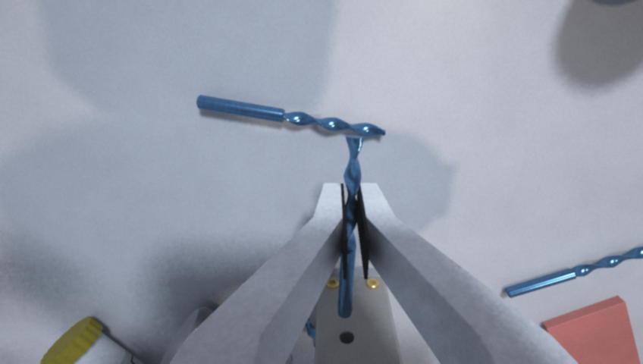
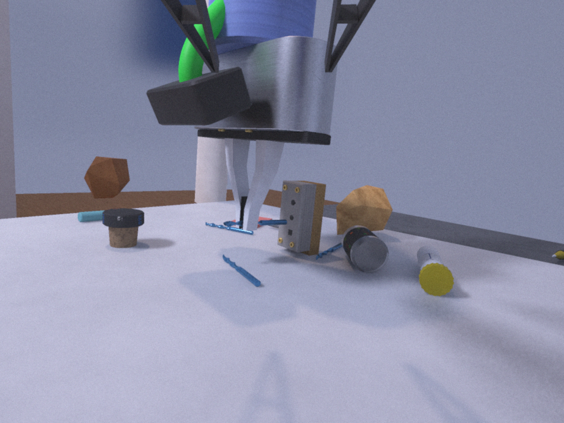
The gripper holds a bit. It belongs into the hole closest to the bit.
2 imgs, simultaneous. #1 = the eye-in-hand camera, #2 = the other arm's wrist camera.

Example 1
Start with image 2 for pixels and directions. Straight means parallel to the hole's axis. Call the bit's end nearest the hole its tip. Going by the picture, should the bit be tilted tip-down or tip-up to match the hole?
tip-up
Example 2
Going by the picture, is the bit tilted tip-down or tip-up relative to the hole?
tip-down
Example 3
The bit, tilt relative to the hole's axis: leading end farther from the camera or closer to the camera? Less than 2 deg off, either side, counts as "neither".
neither
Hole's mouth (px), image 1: (346, 337)
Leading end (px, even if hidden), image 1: (344, 313)
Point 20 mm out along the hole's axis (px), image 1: (348, 289)
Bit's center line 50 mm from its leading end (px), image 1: (352, 169)
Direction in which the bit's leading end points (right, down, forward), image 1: [-0.02, 0.88, 0.47]
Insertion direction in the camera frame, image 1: [0.00, 0.90, 0.44]
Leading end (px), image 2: (285, 222)
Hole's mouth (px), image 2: (291, 217)
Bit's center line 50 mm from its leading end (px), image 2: (234, 223)
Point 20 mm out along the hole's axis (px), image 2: (273, 219)
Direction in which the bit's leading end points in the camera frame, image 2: [0.76, -0.01, 0.65]
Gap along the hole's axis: 6.8 mm
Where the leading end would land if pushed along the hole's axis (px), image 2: (291, 221)
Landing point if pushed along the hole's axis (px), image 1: (344, 328)
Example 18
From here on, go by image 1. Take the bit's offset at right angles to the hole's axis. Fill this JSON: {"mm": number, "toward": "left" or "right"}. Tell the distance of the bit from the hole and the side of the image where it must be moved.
{"mm": 0.9, "toward": "right"}
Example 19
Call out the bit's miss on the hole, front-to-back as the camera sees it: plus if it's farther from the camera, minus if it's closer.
+3.2 mm
